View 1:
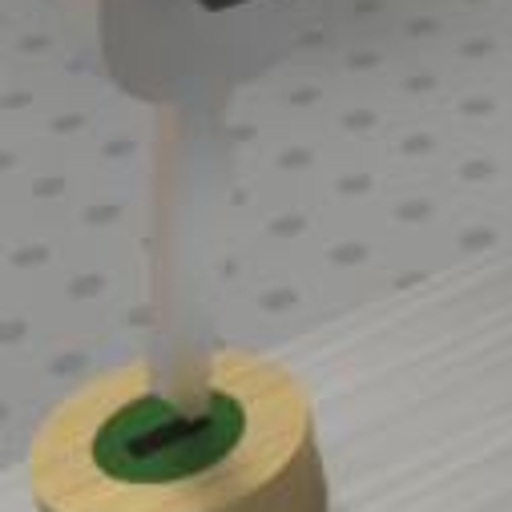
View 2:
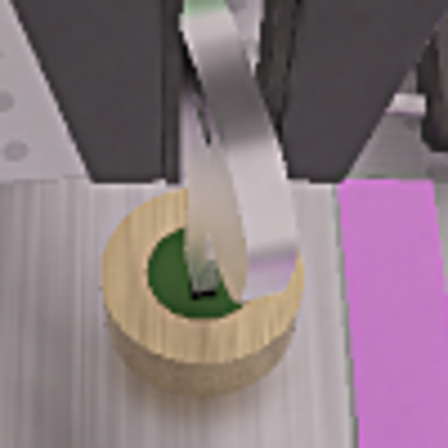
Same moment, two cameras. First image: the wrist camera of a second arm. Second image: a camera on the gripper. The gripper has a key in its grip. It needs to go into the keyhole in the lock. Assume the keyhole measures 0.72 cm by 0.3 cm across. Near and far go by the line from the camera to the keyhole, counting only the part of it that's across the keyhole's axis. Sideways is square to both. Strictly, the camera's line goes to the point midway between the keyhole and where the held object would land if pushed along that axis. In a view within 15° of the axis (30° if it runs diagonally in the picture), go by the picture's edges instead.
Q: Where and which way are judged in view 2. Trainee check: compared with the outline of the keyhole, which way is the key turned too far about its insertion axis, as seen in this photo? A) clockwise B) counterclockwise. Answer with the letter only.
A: B
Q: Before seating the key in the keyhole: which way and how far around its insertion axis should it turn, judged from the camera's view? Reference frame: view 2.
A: clockwise 16°
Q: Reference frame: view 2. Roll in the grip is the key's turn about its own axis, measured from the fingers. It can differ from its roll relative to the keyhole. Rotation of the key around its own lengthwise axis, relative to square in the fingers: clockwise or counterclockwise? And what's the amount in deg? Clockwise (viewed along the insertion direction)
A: Counterclockwise, 16°
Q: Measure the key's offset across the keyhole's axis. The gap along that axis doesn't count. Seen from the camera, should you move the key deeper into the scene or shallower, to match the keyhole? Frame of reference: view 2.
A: Deeper
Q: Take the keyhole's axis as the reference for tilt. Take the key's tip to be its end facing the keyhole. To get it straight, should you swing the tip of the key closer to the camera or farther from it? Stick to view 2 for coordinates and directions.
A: closer
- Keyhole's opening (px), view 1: [169, 434]
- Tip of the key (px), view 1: [188, 411]
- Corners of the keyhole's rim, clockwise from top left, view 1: [121, 444], [201, 408], [216, 424], [136, 461]
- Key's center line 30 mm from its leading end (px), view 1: [199, 87]
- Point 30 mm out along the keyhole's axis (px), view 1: [90, 136]
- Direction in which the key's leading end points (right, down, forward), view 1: [-0.14, 0.91, 0.39]
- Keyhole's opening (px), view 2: [202, 271]
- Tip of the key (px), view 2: [203, 282]
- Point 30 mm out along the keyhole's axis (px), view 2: [210, 114]
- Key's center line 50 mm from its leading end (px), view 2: [228, 106]
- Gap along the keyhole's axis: 1.3 mm
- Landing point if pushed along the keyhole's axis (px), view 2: [203, 287]
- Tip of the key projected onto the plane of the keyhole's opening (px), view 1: [192, 423]
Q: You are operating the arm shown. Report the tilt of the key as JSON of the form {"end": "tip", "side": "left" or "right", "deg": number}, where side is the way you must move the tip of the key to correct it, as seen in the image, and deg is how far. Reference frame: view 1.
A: {"end": "tip", "side": "right", "deg": 14}
